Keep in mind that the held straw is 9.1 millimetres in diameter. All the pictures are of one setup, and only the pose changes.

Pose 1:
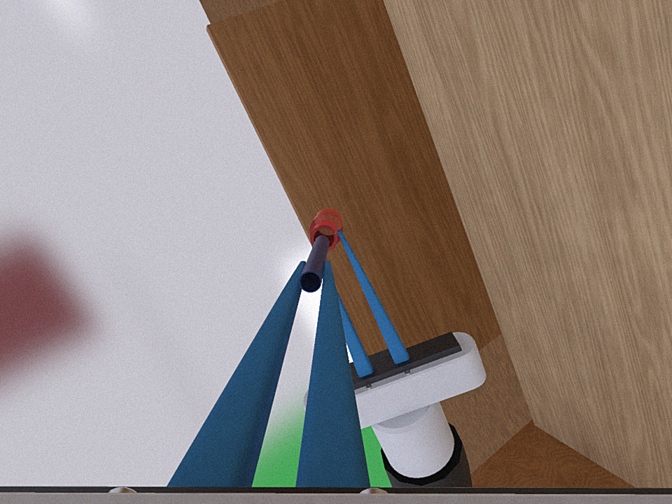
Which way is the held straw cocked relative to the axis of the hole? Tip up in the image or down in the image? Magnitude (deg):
0°
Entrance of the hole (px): (323, 238)
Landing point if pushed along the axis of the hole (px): (324, 236)

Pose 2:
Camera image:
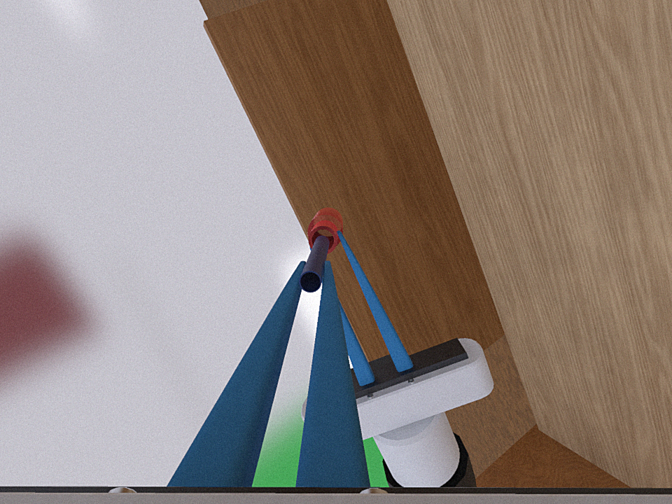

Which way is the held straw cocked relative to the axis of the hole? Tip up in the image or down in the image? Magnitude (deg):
0°
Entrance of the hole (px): (322, 240)
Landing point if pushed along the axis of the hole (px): (322, 240)

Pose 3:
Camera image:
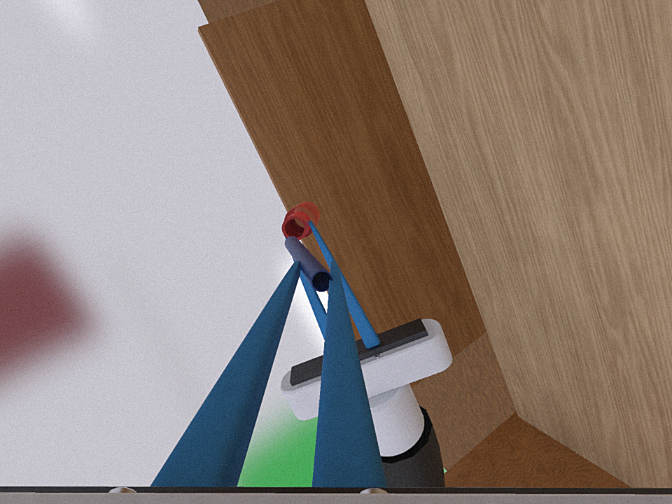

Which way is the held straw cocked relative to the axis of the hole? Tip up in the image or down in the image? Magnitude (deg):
0°
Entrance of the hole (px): (294, 228)
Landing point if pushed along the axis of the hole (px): (299, 232)

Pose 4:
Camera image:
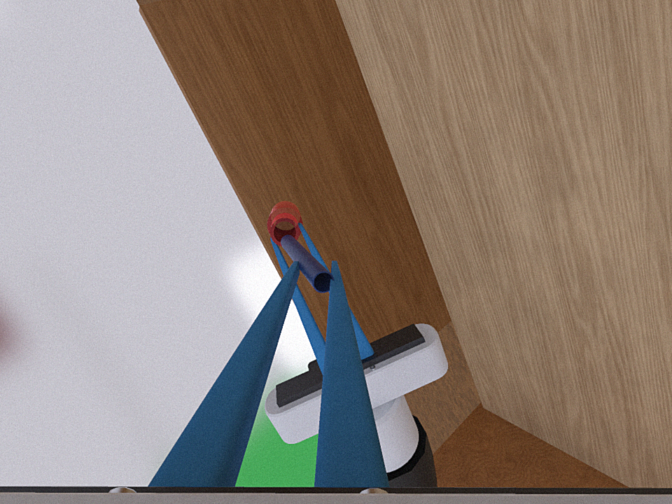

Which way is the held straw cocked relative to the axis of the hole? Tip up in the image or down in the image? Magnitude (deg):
0°
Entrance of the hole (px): (284, 232)
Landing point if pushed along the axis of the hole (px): (288, 238)

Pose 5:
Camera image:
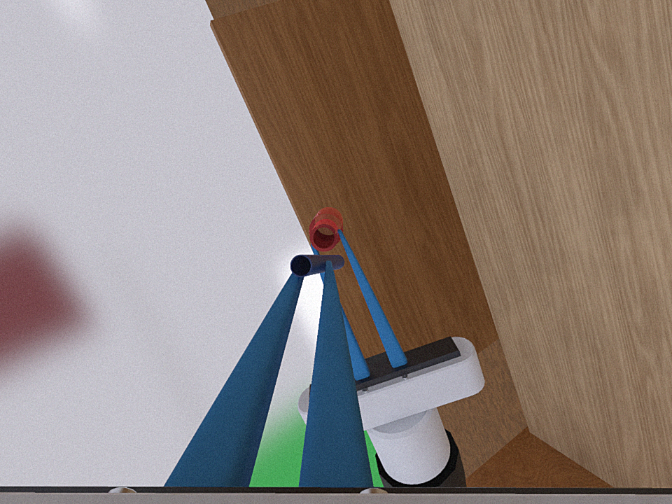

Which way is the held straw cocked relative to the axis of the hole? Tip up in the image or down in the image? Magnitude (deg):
12° down
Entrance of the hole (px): (323, 238)
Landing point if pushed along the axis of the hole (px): (337, 255)

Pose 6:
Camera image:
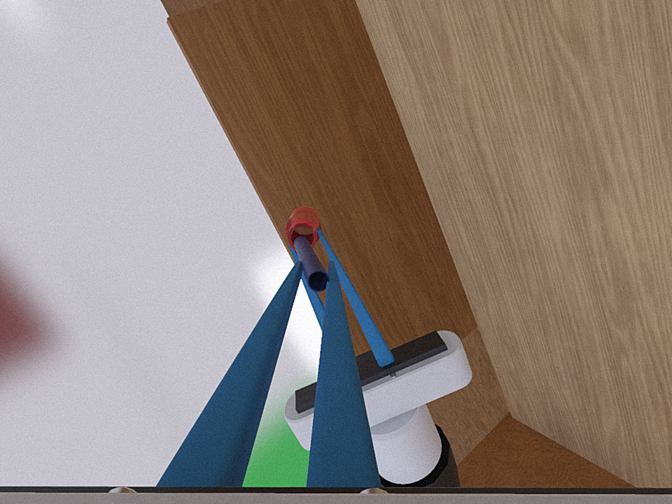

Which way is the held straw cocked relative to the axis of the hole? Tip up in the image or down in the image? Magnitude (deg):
0°
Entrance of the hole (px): (302, 237)
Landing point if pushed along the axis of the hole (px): (301, 241)

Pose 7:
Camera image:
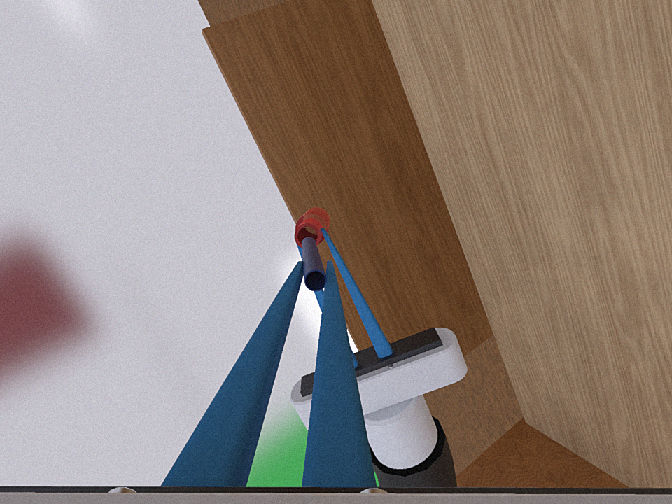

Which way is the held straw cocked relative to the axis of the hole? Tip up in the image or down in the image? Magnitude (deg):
1° down
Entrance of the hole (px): (307, 236)
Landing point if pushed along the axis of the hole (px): (313, 235)

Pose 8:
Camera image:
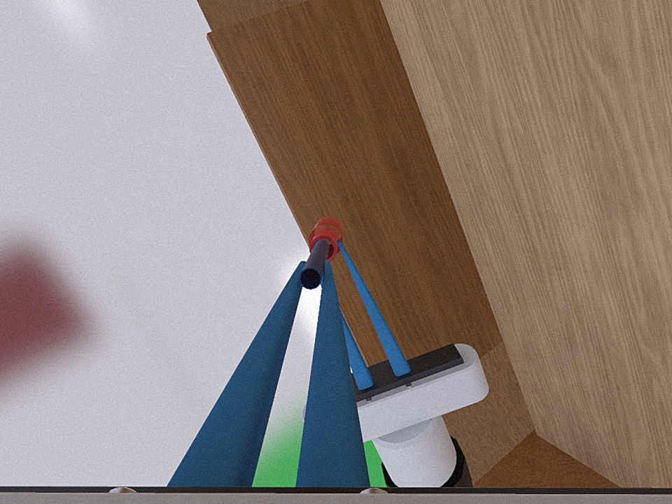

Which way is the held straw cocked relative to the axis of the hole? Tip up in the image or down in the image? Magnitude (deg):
2° down
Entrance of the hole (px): (323, 249)
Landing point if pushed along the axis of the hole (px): (323, 242)
